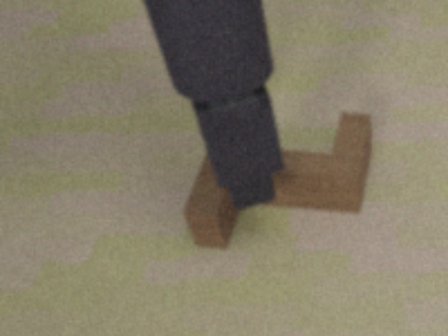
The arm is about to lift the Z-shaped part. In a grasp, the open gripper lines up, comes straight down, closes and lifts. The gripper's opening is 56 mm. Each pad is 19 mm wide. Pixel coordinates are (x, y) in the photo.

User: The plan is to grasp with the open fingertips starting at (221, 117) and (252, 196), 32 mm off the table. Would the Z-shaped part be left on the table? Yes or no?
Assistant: Yes
